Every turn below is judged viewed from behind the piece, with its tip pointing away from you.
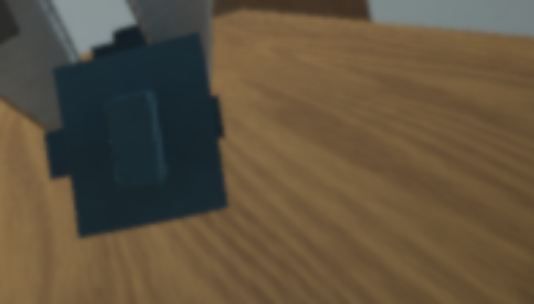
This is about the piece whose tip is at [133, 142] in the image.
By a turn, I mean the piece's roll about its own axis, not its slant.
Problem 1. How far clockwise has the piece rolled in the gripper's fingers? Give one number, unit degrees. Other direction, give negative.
-16
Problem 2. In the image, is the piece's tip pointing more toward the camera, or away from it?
toward
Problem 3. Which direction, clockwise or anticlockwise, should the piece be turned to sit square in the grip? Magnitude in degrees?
clockwise, 16 degrees
